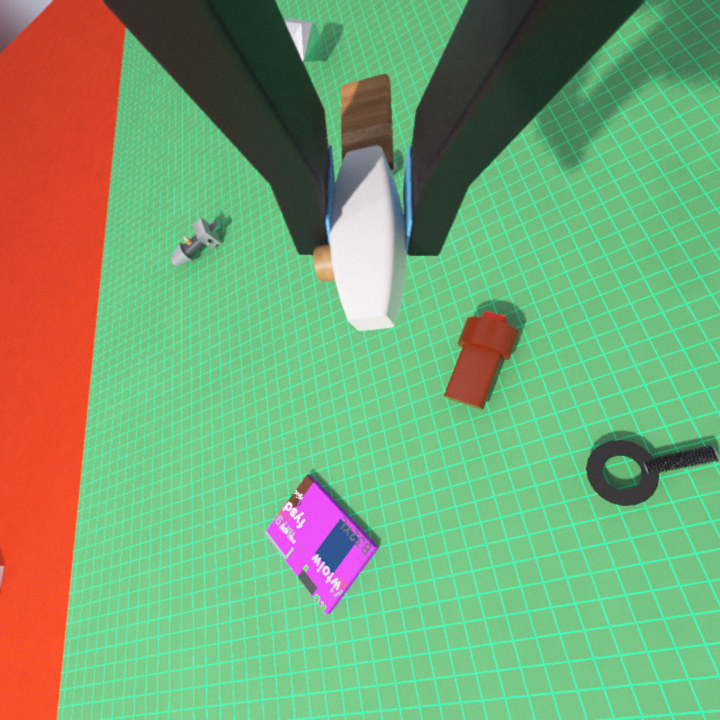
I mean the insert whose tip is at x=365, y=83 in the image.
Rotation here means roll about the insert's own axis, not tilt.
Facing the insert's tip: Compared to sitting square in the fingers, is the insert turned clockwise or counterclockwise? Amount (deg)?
Clockwise, 17 degrees
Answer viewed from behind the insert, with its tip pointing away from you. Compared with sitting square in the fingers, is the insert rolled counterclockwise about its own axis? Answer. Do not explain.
Yes
